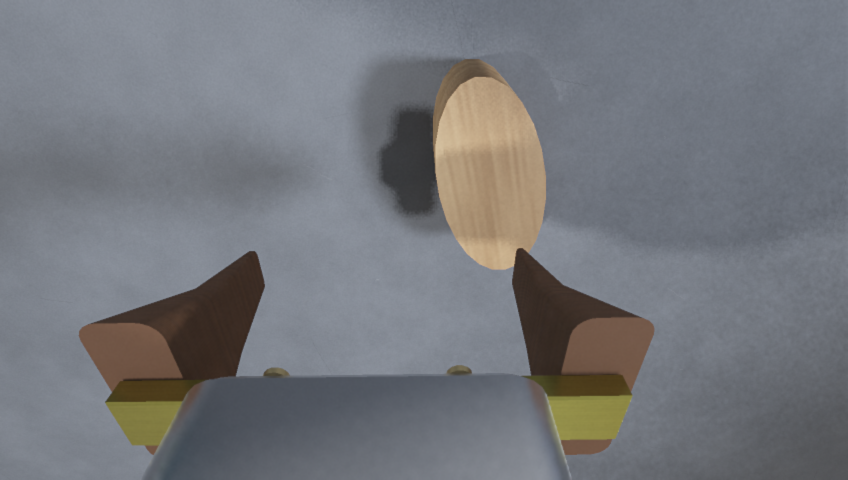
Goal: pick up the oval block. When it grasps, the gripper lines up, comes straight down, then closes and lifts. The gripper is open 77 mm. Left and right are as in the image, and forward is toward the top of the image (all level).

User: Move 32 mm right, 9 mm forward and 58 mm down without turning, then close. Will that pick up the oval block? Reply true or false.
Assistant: true

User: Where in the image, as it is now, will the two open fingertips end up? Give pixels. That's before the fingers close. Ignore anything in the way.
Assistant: (379, 166) and (567, 164)
